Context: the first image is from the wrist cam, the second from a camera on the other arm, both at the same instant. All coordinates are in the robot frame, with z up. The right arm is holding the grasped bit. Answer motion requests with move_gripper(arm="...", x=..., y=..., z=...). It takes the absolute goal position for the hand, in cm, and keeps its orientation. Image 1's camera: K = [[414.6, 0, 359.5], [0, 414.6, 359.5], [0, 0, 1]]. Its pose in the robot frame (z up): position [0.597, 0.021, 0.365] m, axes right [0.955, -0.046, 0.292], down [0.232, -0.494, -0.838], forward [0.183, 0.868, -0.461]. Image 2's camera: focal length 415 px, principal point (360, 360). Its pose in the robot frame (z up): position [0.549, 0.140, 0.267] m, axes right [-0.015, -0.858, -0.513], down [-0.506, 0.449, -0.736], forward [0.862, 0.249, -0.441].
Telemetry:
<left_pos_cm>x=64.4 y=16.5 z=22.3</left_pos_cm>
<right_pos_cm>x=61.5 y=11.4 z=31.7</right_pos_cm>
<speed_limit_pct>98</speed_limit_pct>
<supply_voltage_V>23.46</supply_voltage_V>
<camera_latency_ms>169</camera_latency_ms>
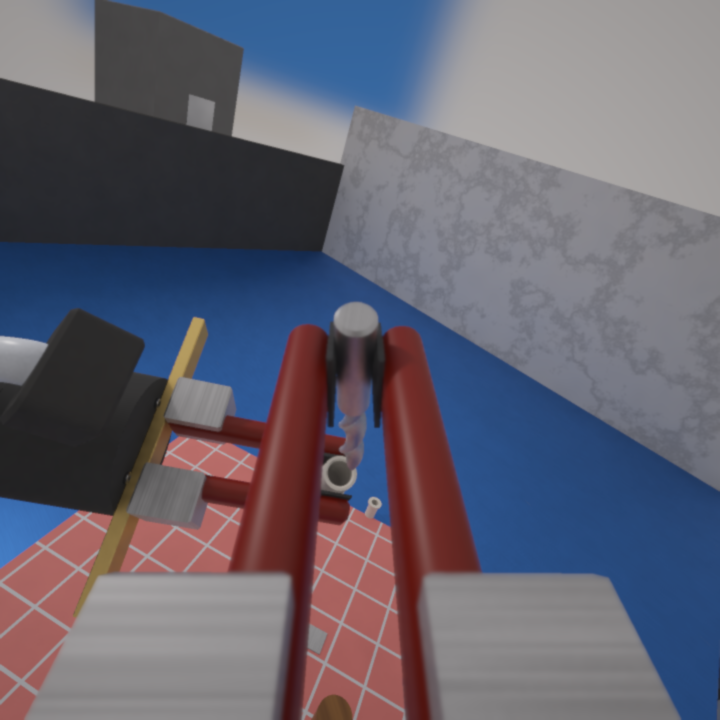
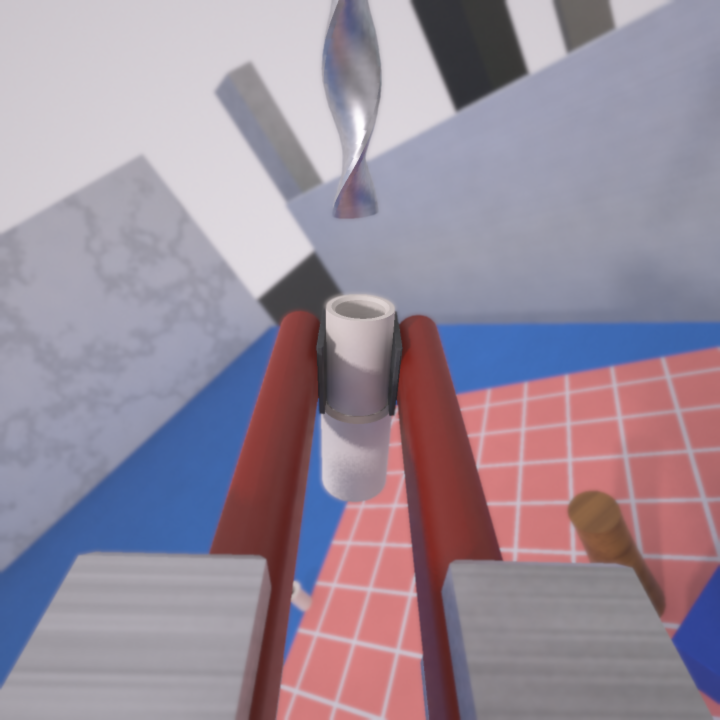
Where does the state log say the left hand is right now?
x=64.4 y=16.5 z=22.3
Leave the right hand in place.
move_gripper(arm="right", x=61.5, y=11.4, z=31.7)
